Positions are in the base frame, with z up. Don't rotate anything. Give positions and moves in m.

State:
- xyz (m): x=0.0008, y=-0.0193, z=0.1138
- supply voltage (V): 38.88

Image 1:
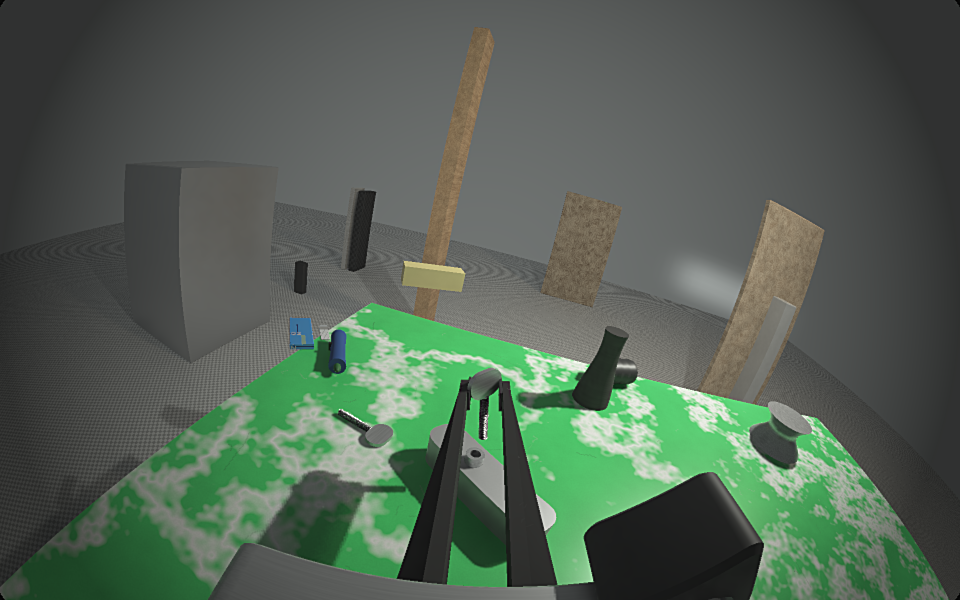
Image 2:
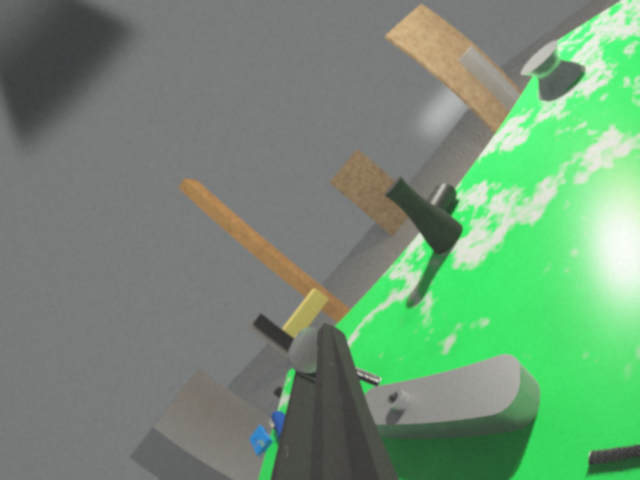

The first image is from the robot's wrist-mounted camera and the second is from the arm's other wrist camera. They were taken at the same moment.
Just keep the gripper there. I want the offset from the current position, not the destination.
x=0.0000, y=0.0000, z=0.0000
